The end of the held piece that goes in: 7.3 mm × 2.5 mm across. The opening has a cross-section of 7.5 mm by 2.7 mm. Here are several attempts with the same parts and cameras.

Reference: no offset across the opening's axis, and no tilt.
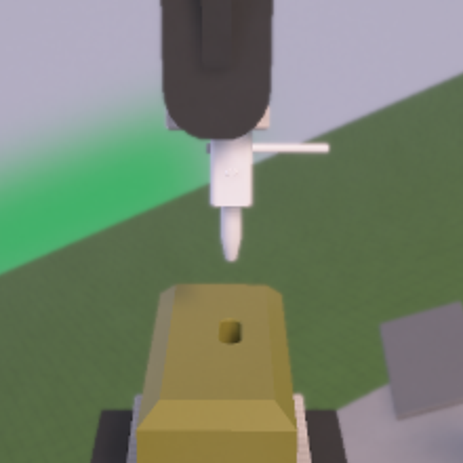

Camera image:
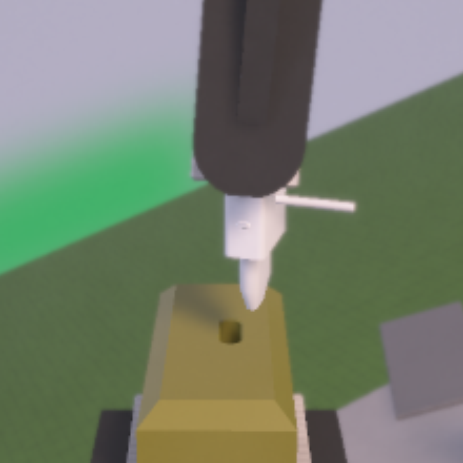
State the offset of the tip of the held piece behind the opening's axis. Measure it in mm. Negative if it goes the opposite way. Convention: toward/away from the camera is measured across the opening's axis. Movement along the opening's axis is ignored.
-4.2
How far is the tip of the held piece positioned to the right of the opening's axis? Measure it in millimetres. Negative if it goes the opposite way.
3.1
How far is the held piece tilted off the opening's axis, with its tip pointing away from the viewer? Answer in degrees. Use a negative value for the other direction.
3
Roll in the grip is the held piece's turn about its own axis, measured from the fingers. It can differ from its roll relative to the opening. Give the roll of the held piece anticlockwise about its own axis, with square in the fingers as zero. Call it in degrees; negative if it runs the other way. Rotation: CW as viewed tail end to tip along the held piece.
-17
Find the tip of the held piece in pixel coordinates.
(255, 303)
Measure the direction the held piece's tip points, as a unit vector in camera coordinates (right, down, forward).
[0.00, 0.94, 0.33]
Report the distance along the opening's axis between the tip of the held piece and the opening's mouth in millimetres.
5.6 mm

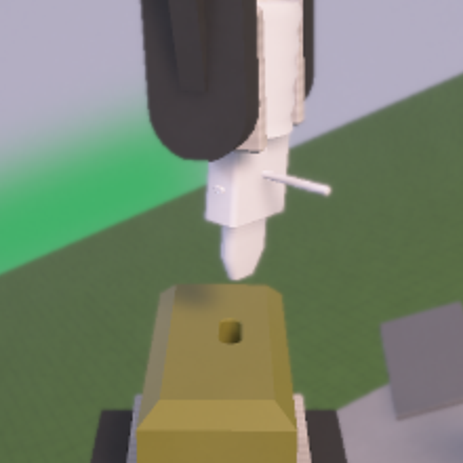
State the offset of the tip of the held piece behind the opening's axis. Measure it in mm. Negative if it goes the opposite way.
-0.2
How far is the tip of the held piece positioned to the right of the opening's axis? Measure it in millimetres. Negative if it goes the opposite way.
1.3
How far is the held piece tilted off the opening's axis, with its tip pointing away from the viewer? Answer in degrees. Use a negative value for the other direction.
0
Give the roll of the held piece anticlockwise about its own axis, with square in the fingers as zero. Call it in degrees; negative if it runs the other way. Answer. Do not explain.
-17
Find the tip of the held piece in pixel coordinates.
(240, 275)
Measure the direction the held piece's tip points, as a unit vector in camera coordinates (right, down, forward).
[-0.06, 0.96, 0.28]
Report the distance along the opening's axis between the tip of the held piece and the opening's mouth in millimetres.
7.8 mm

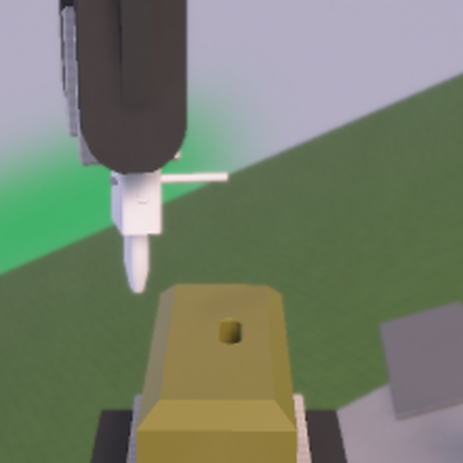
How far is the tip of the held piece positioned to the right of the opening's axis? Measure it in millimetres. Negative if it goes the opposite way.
-12.0
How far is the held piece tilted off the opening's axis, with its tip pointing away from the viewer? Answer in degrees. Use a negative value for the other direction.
-6
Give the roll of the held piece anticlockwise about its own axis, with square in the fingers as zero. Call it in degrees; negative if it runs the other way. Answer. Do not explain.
0
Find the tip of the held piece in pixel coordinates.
(136, 287)
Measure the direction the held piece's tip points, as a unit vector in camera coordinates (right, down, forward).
[0.00, 0.98, 0.18]
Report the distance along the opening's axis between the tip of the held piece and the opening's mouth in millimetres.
6.0 mm

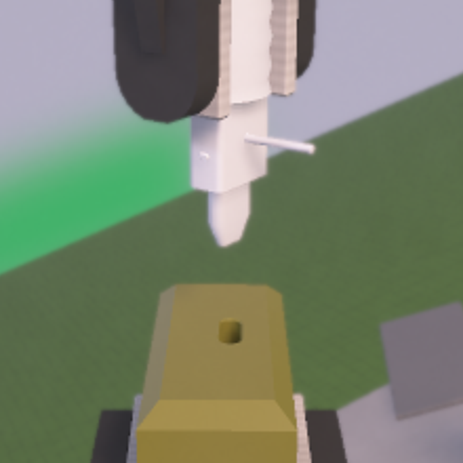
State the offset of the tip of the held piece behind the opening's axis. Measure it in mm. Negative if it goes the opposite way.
1.6
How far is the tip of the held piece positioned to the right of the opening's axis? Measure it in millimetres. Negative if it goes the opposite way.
-0.2
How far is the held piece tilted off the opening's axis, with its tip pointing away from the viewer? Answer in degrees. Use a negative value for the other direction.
1
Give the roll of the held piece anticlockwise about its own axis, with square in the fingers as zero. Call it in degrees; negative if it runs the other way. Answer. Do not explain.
0
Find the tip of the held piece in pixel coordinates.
(229, 241)
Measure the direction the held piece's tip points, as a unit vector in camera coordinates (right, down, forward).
[0.00, 0.96, 0.29]
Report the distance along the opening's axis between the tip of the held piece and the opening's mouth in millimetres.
11.7 mm

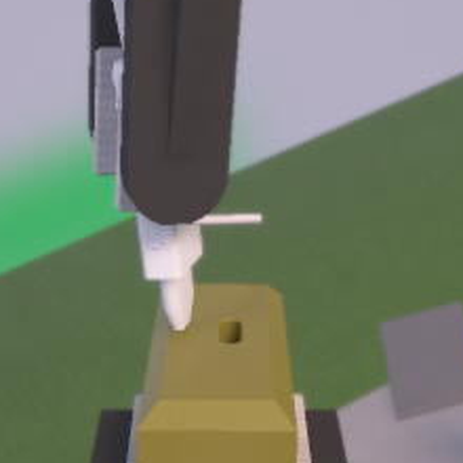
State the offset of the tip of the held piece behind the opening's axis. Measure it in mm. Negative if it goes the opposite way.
0.4
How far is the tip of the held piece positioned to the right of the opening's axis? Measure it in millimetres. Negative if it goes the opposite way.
-6.3
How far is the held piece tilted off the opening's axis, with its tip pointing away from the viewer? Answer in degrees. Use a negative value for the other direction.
-3
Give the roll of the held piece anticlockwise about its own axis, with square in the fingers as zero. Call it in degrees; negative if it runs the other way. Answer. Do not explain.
-31
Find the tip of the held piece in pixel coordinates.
(182, 324)
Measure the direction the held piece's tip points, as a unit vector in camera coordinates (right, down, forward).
[0.11, 0.97, 0.23]
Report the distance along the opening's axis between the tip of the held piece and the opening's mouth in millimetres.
0.7 mm

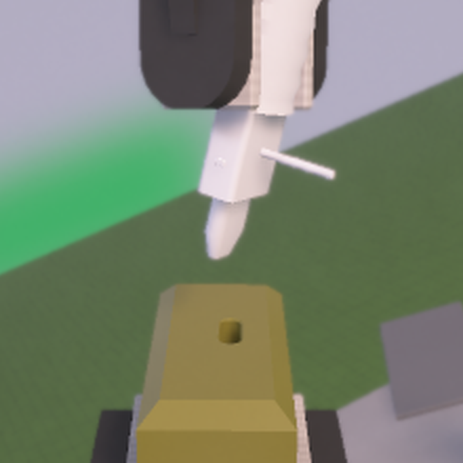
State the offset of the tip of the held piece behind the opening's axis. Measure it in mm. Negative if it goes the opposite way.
-3.4
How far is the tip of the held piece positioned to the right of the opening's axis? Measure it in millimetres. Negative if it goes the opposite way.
-1.5
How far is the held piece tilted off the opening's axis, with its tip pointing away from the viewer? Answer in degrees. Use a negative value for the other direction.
-3
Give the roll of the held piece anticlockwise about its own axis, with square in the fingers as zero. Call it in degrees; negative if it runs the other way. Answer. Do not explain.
2
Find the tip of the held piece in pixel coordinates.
(218, 254)
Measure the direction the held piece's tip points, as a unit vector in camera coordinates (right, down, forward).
[-0.22, 0.95, 0.23]
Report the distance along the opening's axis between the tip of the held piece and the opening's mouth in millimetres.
11.7 mm

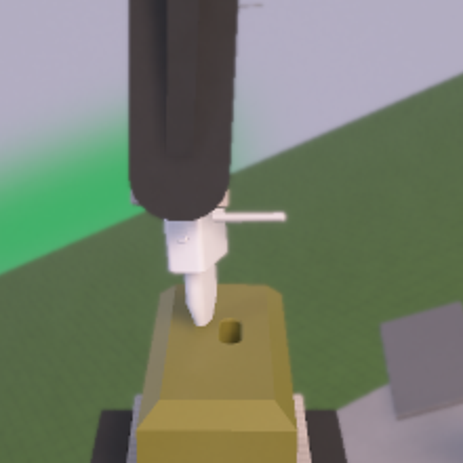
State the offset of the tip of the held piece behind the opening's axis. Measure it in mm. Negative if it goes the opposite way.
2.2
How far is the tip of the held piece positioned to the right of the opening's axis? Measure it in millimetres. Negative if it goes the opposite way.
-3.4
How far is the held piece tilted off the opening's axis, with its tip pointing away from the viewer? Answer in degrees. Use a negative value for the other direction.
-6
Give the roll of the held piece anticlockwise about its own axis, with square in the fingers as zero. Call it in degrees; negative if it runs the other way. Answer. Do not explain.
-18
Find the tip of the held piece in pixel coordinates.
(204, 321)
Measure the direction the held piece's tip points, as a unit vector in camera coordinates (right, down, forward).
[0.08, 0.98, 0.18]
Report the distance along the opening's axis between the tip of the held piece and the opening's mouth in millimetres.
0.3 mm
